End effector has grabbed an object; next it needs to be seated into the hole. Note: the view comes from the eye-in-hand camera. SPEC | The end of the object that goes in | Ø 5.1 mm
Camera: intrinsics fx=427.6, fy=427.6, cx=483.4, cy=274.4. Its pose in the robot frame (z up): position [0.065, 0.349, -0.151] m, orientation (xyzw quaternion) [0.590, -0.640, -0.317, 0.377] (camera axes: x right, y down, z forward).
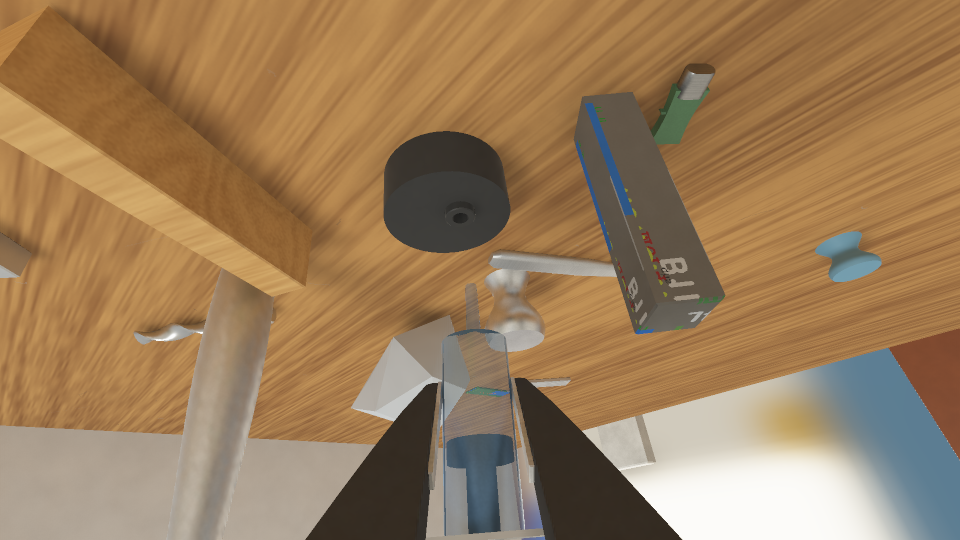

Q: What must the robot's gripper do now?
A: Swing the object's back end 2.6 degrees right, pivoting on its tip. Move the object 1.3 mm left. Then push it straight in.
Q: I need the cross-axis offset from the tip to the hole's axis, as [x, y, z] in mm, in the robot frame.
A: [-0.5, 1.3, 0.0]
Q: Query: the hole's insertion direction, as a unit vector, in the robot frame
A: [0.00, 0.00, -1.00]
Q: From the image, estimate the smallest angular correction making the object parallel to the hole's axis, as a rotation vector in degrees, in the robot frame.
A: [3, -1, 0]
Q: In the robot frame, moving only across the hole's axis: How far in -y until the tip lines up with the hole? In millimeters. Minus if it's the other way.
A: -1.3
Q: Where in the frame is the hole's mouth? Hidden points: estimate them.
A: (460, 218)
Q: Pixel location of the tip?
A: (470, 285)
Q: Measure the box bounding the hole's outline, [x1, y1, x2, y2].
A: [452, 213, 468, 223]
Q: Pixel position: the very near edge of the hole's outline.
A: (459, 213)
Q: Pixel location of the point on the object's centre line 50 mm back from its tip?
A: (478, 425)
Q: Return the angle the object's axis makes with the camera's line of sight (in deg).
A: 58.9 degrees
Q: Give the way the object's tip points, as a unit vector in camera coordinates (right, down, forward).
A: [-0.06, -0.84, 0.54]
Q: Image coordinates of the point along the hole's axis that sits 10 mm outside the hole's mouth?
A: (462, 238)
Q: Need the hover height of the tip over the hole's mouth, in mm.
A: 32.4 mm
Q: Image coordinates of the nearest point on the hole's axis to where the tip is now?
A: (467, 286)
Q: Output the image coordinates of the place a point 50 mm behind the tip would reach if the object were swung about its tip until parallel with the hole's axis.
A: (486, 426)
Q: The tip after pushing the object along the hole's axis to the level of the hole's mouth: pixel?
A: (463, 217)
